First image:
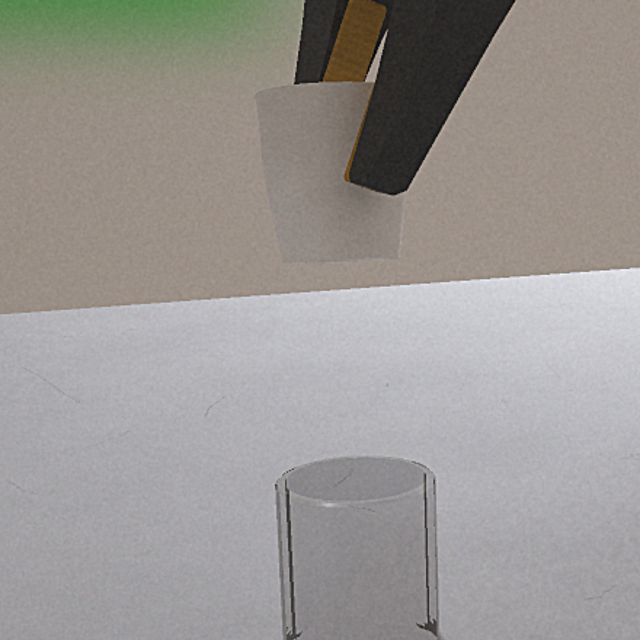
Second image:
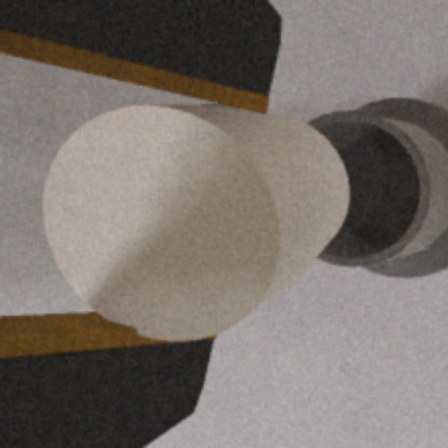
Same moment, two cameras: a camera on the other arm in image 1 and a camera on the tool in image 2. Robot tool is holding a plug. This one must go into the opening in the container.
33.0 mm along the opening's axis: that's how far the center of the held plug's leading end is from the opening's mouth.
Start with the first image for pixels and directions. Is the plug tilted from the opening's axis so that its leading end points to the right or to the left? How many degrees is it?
0.9° right
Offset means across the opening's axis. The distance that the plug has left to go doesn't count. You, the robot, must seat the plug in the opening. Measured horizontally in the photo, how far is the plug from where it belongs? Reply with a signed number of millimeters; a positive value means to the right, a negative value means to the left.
-1.0 mm
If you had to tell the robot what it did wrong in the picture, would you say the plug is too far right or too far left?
I'd say it's too far left.
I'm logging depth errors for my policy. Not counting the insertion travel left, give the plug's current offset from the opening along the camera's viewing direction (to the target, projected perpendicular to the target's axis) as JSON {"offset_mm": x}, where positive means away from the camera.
{"offset_mm": -1.1}
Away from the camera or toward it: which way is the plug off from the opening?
toward
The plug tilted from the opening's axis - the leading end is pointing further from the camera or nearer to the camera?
Nearer
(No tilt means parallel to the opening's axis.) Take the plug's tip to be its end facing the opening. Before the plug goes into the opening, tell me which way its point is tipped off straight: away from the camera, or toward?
Toward
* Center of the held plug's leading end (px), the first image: (341, 260)
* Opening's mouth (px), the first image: (355, 478)
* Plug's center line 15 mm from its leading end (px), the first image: (335, 155)
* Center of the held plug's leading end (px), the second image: (278, 187)
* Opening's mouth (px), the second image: (350, 189)
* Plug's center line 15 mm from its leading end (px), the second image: (211, 210)
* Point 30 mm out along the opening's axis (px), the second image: (275, 190)
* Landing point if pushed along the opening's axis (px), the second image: (360, 186)
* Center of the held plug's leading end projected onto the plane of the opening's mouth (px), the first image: (349, 480)
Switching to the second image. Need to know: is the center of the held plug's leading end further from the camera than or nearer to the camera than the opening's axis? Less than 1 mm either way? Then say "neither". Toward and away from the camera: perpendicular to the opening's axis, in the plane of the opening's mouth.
Nearer
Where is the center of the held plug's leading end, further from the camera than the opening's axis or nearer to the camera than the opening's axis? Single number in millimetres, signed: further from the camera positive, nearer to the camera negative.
-1.4
